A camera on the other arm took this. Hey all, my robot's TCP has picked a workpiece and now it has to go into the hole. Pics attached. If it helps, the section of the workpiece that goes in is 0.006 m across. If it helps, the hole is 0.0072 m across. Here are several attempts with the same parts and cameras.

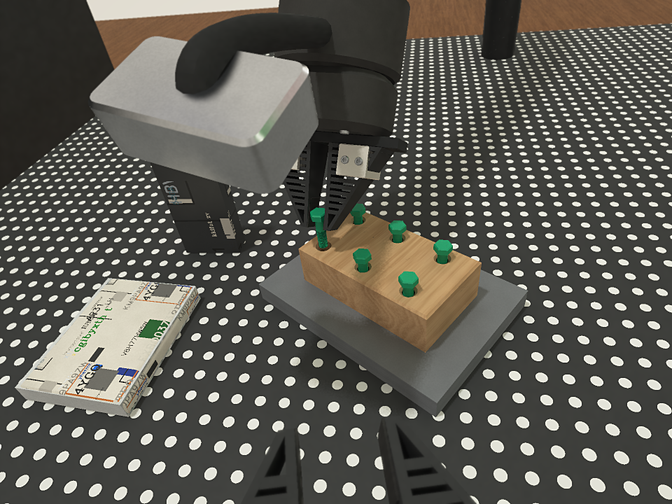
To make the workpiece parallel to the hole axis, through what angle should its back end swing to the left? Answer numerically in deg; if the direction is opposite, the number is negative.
0

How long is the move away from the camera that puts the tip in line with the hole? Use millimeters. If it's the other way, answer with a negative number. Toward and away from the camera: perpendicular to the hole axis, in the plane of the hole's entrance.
0

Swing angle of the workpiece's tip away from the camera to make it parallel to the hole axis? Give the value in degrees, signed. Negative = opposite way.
0

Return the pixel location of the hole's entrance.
(323, 246)

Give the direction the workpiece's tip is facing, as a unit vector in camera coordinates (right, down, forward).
[0.10, 0.76, 0.64]

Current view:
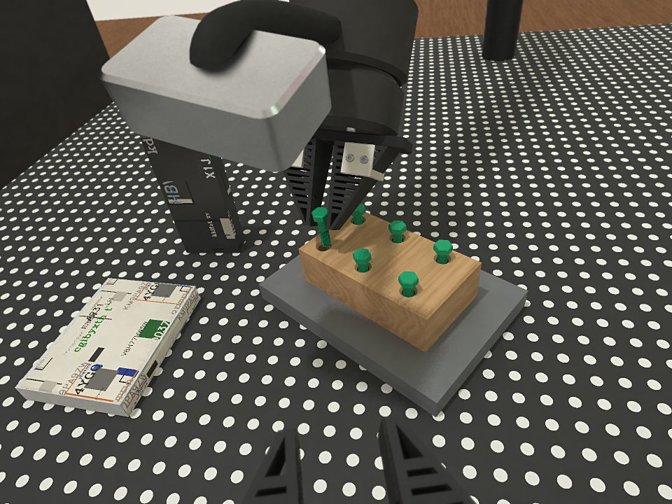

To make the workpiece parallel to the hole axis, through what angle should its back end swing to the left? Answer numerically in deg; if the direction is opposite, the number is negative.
-2

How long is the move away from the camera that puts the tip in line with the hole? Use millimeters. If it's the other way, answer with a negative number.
2

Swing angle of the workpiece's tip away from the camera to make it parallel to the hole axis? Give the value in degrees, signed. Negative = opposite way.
-3

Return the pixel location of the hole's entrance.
(323, 246)

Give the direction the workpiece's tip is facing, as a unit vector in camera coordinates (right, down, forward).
[0.13, 0.72, 0.68]

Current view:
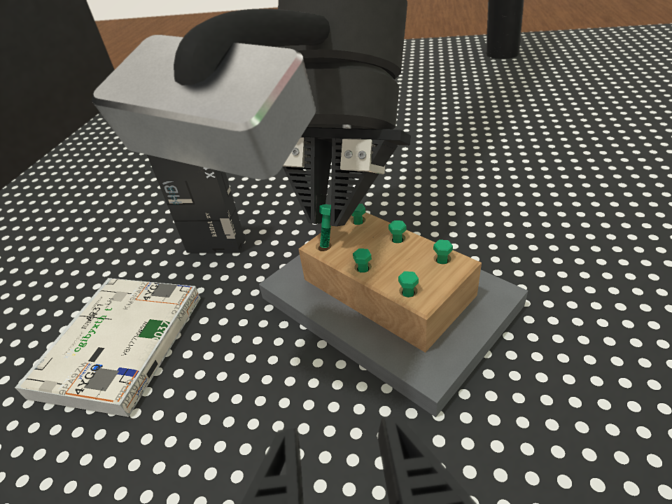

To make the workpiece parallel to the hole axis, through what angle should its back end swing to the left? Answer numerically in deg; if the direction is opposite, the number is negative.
13

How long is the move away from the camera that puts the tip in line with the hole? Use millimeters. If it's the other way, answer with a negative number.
2

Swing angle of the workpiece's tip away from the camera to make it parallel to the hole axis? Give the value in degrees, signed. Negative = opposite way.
17

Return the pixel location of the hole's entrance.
(323, 246)

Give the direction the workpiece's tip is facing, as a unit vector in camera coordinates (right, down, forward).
[-0.10, 0.93, 0.37]

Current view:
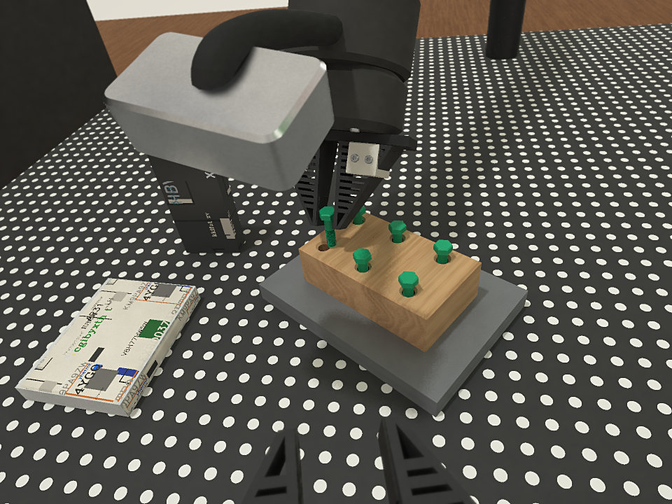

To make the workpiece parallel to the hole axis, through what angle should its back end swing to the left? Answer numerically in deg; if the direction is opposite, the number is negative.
0

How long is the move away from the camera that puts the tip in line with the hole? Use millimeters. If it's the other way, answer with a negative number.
1

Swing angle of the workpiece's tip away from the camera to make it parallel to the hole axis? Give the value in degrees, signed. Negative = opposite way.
0

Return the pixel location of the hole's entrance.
(323, 246)

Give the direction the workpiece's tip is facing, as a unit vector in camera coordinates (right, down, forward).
[0.10, 0.76, 0.64]

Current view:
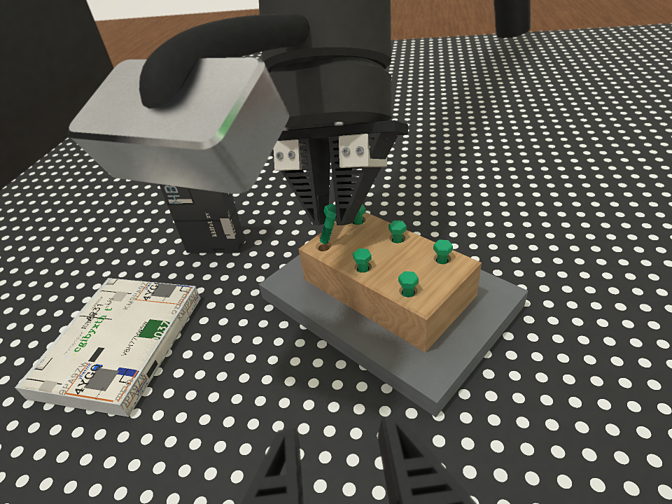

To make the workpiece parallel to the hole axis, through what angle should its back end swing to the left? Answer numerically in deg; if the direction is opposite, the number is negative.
19

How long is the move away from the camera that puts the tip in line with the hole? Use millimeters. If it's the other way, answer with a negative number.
-1

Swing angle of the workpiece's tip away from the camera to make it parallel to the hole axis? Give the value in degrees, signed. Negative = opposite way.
-3

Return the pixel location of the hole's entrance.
(323, 246)

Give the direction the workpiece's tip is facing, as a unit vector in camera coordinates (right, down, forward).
[-0.24, 0.74, 0.63]

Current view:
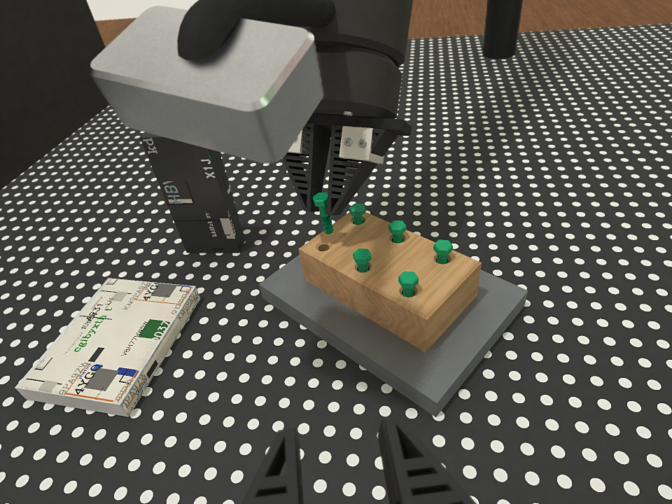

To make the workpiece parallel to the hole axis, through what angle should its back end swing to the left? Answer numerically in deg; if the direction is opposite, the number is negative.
-4

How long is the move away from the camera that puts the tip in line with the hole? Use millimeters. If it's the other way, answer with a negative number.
-2

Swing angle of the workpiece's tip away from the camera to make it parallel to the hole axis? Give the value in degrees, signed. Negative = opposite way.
2

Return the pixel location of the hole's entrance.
(323, 246)

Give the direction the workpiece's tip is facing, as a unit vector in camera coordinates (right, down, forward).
[0.18, 0.77, 0.62]

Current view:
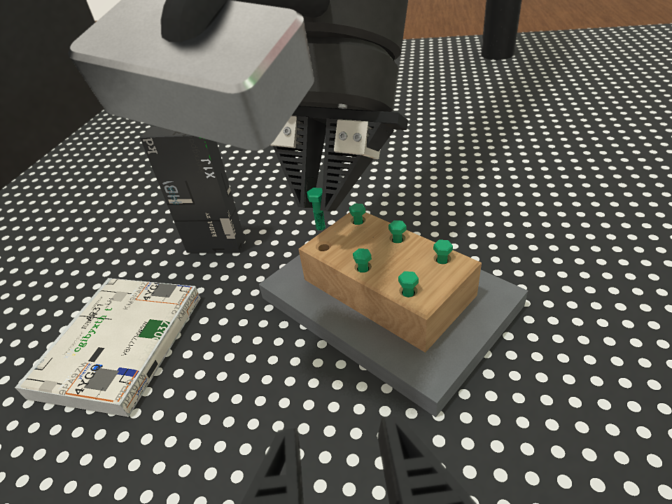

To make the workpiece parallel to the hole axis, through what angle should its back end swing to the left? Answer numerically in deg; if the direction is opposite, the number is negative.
0

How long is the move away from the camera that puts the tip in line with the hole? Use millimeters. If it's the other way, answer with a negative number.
0

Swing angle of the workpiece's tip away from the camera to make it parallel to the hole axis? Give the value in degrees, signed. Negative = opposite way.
0

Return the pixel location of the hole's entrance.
(323, 246)

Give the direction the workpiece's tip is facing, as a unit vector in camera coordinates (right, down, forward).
[0.09, 0.76, 0.64]
